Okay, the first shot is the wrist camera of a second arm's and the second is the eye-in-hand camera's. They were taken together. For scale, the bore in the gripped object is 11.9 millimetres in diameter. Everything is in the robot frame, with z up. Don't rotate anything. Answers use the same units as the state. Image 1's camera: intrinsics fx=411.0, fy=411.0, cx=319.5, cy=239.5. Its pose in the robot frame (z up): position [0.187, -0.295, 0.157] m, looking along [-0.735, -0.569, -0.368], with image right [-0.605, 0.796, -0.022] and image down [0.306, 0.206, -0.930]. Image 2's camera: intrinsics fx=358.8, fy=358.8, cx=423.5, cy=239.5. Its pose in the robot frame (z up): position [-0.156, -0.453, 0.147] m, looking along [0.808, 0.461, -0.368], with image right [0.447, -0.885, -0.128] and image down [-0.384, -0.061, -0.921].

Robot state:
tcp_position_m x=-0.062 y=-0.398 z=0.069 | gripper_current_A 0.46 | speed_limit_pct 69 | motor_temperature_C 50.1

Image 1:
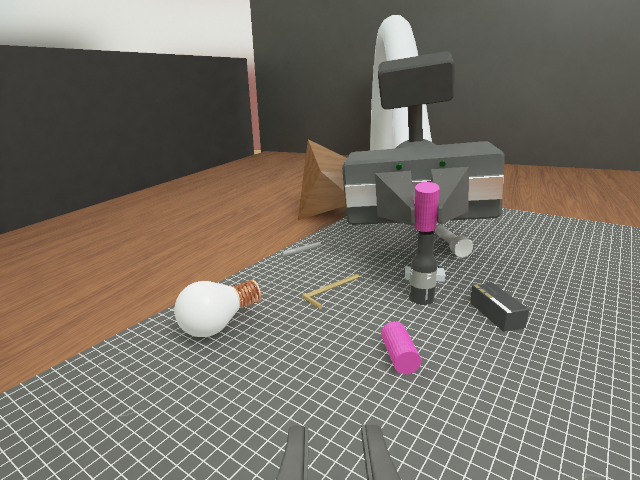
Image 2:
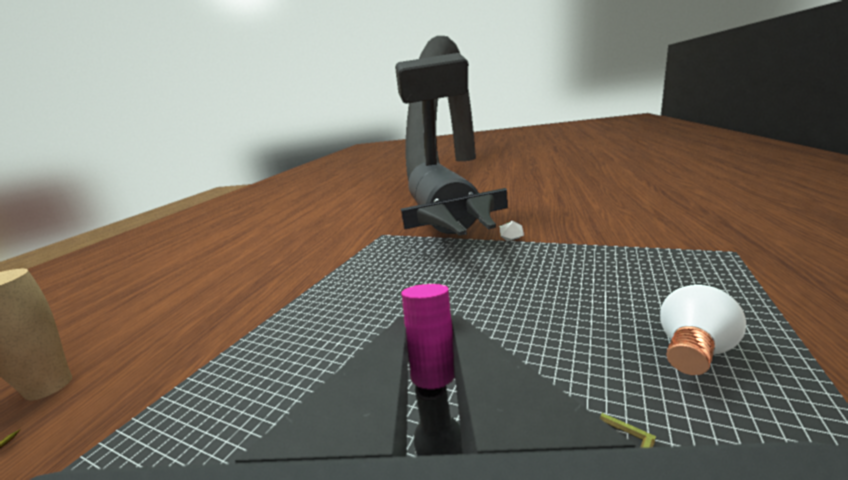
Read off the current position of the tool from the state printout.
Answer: x=-0.062 y=-0.398 z=0.069
